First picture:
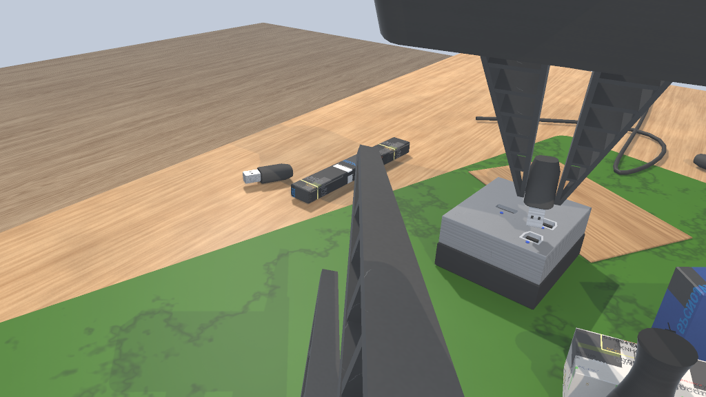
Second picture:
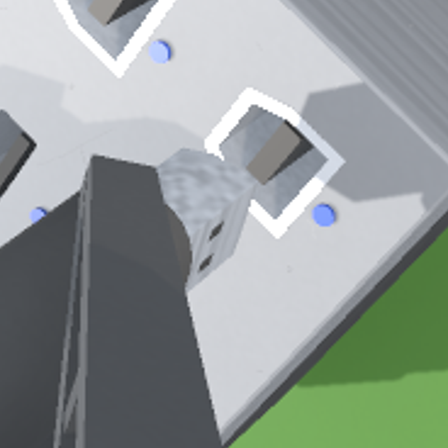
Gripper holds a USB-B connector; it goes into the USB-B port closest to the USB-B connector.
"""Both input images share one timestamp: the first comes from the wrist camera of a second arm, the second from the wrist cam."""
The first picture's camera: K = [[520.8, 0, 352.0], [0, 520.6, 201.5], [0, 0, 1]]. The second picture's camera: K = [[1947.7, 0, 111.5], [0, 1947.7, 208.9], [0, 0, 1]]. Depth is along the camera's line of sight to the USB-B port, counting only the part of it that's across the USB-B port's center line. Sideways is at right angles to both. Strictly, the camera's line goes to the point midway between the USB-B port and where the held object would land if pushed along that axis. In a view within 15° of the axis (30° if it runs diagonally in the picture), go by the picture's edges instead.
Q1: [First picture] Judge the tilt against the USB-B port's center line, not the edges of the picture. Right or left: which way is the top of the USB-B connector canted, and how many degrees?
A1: Left, 2 degrees

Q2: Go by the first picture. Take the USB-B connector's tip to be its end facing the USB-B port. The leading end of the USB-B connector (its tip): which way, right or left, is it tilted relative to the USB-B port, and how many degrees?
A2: Right, 2°

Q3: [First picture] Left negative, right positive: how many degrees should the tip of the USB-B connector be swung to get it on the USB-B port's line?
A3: -2°

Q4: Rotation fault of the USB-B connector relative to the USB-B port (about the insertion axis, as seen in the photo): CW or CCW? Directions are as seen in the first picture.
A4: CCW

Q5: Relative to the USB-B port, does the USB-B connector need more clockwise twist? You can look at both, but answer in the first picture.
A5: Yes.

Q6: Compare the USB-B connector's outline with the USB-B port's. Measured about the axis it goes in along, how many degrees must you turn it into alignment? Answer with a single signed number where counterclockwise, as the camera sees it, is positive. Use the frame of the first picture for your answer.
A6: -16 degrees

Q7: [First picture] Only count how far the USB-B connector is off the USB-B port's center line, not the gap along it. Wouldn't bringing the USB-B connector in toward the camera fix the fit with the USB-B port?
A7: Yes

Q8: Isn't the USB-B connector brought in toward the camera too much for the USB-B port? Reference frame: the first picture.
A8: No
